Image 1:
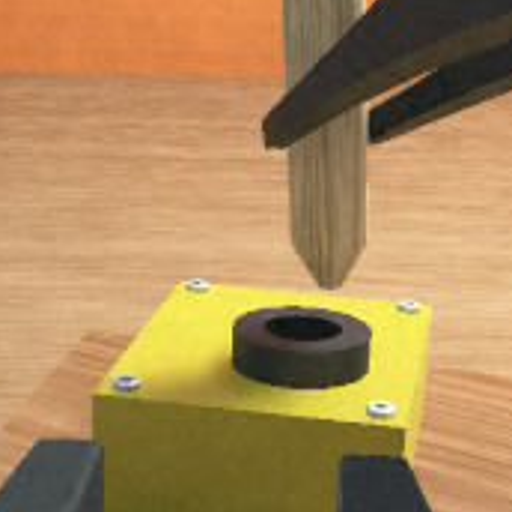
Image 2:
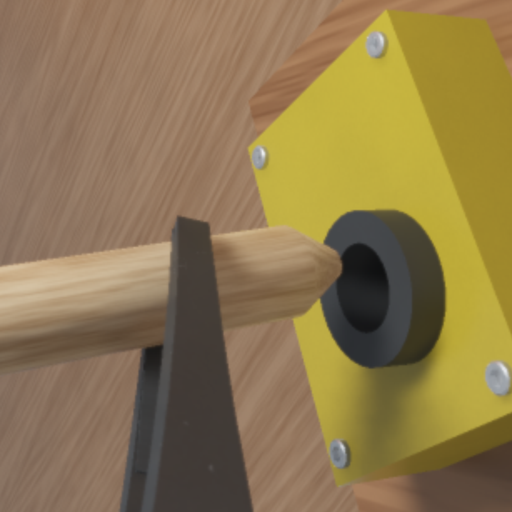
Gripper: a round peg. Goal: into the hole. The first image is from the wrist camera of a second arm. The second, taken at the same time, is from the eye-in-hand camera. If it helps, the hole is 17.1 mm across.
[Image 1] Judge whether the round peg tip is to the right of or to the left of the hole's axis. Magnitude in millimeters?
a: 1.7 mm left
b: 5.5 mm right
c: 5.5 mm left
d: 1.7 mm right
b

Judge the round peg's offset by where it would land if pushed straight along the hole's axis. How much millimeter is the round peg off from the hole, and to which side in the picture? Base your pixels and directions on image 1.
5.5 mm to the right

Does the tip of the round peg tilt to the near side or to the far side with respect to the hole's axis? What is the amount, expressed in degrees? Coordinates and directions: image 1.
Far side, 4°

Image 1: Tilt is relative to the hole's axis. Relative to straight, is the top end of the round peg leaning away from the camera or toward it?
It leans 4 degrees toward the camera.

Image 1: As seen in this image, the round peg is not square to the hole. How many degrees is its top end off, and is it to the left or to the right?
5 degrees, to the left

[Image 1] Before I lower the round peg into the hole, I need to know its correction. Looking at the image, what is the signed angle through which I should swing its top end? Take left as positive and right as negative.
-5°

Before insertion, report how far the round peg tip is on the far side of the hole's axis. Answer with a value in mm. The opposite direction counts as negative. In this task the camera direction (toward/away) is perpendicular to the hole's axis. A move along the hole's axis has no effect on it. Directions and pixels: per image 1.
2.7

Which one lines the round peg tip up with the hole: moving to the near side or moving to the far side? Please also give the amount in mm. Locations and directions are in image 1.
Near side, 2.7 mm
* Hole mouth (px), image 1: (302, 327)
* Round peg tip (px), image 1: (330, 285)
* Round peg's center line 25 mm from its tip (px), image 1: (327, 172)
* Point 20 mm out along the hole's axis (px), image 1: (307, 237)
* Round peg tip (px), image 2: (333, 263)
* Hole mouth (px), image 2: (361, 287)
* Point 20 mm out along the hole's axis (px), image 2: (277, 292)
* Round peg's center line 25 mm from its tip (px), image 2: (219, 282)
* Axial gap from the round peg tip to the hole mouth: 9.0 mm
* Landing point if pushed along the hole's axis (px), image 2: (370, 261)
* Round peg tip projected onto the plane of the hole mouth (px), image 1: (327, 325)

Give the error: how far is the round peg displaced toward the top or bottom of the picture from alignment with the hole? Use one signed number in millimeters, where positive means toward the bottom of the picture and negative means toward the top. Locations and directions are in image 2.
-4.8 mm
